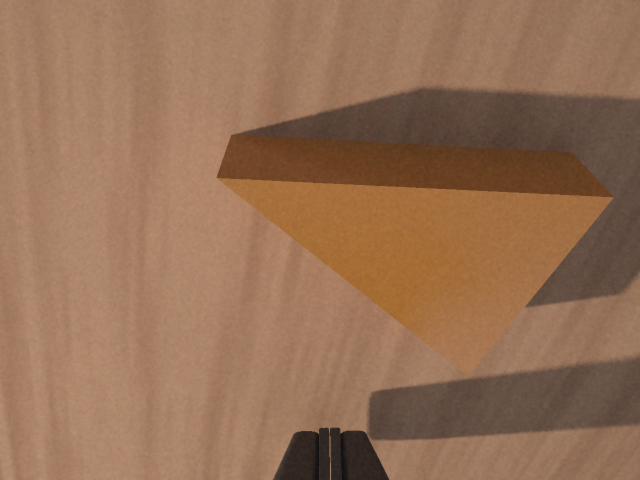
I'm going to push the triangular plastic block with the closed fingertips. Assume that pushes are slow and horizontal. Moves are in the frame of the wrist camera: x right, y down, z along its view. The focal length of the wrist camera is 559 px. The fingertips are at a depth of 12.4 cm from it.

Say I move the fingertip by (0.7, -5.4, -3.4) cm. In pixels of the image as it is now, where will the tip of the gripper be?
(375, 197)

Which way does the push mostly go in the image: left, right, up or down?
up

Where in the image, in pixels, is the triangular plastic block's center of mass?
(428, 233)

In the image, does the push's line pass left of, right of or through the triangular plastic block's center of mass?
Left of it

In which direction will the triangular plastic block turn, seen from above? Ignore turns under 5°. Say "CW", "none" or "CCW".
CW

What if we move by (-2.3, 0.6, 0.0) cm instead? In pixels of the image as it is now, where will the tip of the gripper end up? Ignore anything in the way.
(226, 479)
